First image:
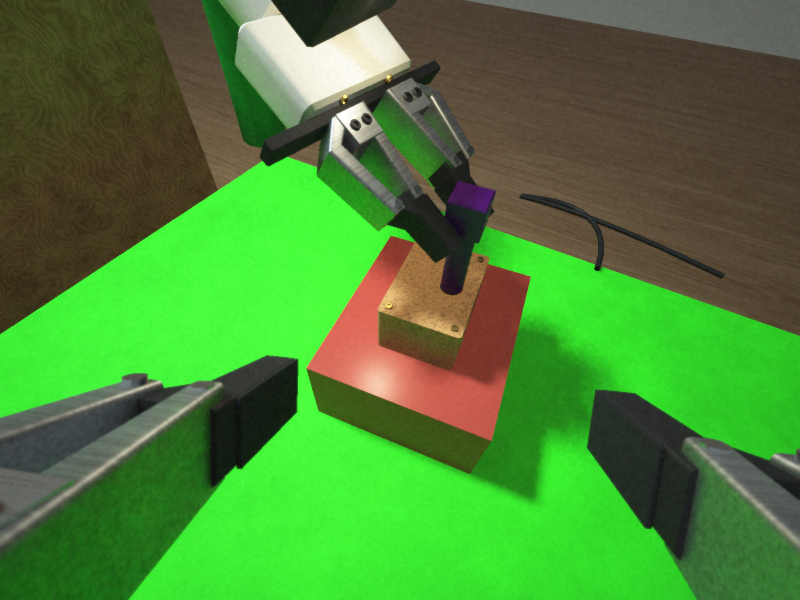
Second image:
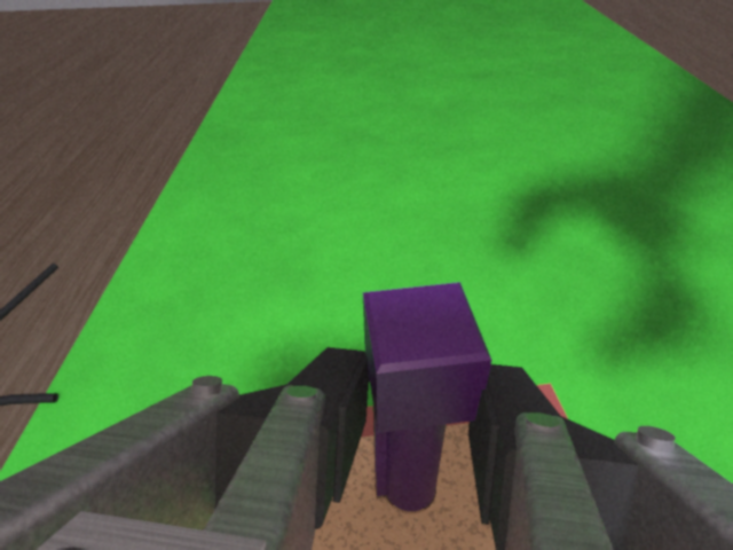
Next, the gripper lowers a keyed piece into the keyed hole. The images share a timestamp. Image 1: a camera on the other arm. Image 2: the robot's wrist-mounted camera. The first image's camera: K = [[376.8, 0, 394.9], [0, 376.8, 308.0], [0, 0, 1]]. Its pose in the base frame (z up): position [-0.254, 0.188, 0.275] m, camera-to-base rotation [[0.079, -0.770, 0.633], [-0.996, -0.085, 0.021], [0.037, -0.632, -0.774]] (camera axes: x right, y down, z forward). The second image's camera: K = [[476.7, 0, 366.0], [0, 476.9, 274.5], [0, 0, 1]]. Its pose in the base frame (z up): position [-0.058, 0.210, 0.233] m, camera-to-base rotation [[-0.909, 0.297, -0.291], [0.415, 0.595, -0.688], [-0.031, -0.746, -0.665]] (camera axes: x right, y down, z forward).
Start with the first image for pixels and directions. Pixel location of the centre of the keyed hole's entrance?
(451, 286)

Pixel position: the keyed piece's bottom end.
(451, 286)

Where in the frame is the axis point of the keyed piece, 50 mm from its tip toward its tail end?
(466, 222)

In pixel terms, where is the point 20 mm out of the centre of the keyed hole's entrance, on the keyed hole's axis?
(456, 263)

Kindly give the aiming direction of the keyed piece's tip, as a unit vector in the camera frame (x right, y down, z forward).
[-0.04, 0.63, 0.78]

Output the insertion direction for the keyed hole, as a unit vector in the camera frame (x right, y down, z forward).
[-0.04, 0.63, 0.77]

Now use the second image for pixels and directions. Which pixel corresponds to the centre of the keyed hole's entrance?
(409, 486)

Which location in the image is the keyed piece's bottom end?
(409, 486)

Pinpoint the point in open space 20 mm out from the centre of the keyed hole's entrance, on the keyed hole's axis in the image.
(412, 450)

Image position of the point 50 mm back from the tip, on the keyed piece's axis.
(418, 375)

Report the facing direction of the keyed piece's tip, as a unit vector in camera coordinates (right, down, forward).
[0.03, 0.75, 0.66]

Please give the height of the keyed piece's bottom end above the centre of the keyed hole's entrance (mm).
0.2 mm

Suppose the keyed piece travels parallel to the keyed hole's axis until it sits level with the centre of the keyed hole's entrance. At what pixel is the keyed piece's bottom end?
(409, 486)

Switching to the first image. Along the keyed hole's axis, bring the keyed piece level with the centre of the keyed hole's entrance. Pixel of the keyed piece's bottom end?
(451, 286)

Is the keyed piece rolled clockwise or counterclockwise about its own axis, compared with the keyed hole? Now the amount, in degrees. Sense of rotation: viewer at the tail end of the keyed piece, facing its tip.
0°
